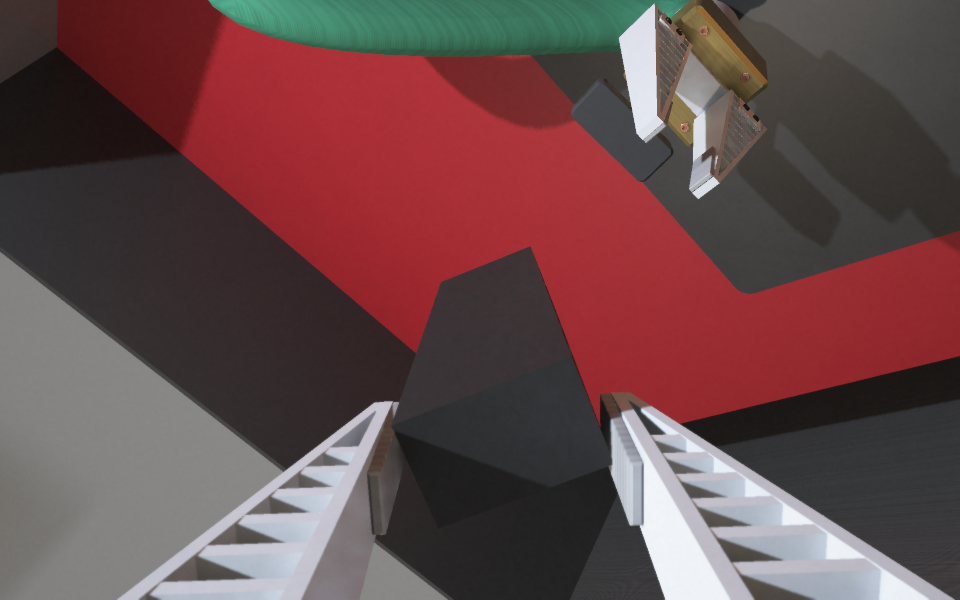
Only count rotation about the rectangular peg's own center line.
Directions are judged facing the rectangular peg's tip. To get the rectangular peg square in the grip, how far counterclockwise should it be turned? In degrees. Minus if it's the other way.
19.5
